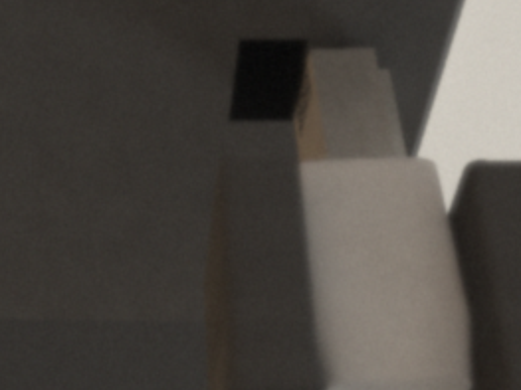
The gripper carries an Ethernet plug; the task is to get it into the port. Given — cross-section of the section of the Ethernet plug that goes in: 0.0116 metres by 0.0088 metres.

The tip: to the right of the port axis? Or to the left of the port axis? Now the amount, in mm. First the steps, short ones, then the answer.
Tip at (332, 85), port at (266, 81)
Gap along the axis ≈ 0.7 mm
Pushed straight in, it lands at (331, 80)
Its miss has a component of 64.9 px to the right
Scale that way ≈ 9.49 px/mm
Offset = 64.9 / 9.49 = 6.8 mm
Final answer: Right, 6.8 mm
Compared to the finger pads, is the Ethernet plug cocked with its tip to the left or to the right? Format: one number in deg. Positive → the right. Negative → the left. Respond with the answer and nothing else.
-3
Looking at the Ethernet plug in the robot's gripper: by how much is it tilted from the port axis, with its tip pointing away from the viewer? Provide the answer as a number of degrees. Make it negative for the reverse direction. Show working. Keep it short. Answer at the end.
If it were straight, the Ethernet plug would be seen about 45° from end-on
It's seen about 50° from end-on
Its rear end leans 50 - 45 = 5° away from the viewer, so its tip points toward the viewer
Final answer: -5
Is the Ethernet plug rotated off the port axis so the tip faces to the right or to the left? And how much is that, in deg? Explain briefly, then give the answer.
Tip at (332, 85)
30 mm back along its center line: (373, 325)
If it were straight, that would be at (360, 313)
The difference has a component of 13.1 px to the right
At about 10.76 px/mm, that's 13.1 / 10.76 = 1.2 mm
Its rear end leans asin(1.2 / 30) = 2° that way, so its tip points to the left
Final answer: Left, 2°
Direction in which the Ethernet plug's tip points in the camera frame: [-0.04, -0.87, 0.49]
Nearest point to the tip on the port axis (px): (267, 86)
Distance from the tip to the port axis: 6.9 mm
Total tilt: 5°
